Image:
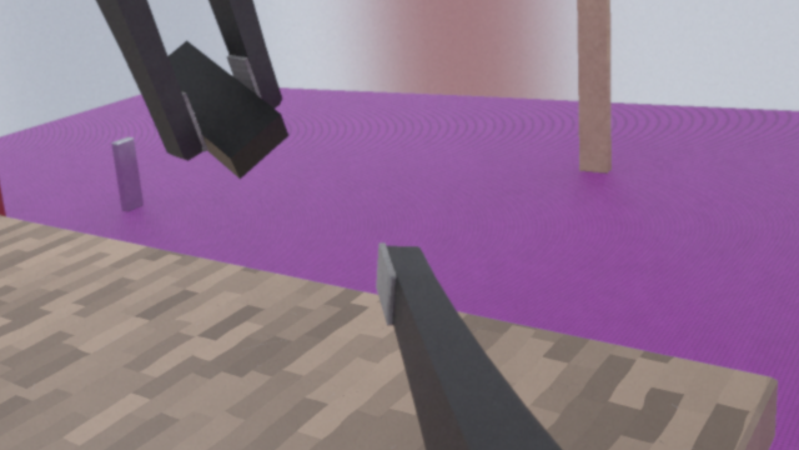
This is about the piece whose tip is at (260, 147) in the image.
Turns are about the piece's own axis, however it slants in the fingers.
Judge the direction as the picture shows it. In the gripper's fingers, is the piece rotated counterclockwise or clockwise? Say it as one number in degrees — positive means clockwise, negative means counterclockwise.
-16

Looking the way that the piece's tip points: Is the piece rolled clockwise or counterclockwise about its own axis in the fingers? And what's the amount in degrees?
16 deg clockwise
